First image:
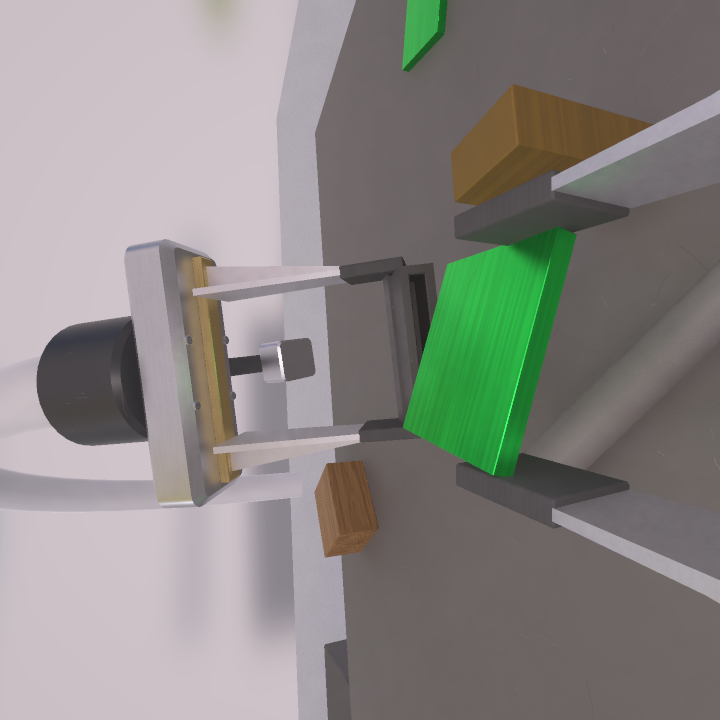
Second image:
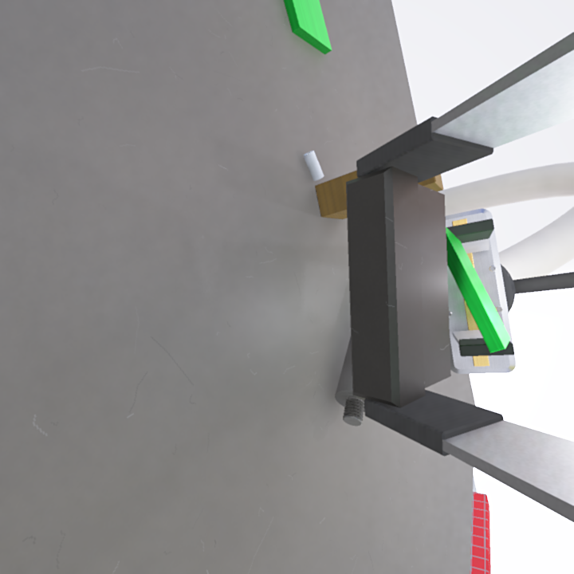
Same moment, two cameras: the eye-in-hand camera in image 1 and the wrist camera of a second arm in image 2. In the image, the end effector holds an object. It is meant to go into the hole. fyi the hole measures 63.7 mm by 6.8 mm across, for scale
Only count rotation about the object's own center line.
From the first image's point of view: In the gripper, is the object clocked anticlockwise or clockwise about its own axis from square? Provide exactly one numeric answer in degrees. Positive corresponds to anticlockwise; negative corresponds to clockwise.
-16

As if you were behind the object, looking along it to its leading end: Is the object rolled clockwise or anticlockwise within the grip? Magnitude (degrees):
clockwise, 16°

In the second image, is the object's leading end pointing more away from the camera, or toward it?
toward
